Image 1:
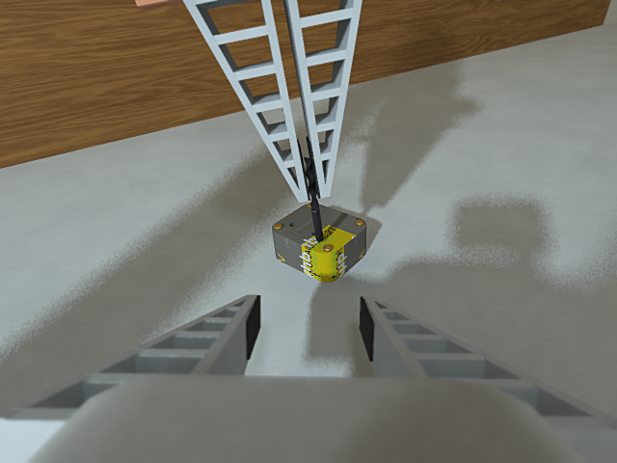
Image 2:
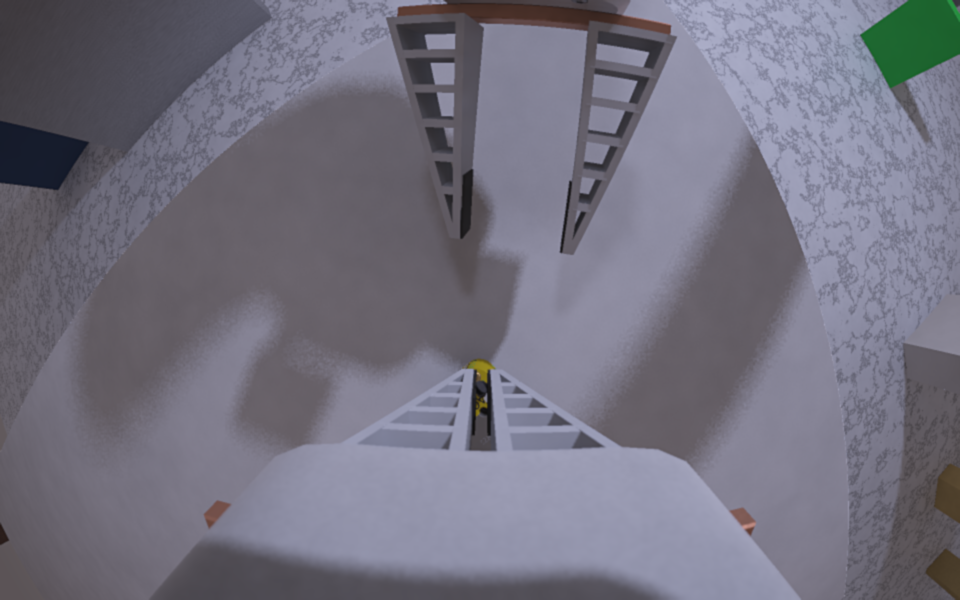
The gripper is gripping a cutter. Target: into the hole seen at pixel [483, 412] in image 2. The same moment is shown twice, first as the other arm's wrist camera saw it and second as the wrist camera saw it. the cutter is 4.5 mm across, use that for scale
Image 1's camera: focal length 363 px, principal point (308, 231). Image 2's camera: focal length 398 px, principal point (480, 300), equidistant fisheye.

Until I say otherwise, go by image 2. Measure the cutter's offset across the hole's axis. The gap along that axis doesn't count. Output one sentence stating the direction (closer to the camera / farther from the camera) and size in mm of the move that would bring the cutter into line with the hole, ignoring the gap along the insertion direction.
Move it 9.6 mm farther from the camera.

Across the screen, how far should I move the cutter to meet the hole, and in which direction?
3.6 mm to the right

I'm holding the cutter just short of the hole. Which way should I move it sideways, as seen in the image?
Right.

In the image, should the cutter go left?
No

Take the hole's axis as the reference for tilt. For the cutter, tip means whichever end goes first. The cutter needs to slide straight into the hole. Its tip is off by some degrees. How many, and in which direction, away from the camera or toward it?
20 degrees, away from the camera.

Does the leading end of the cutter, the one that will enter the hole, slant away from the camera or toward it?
away
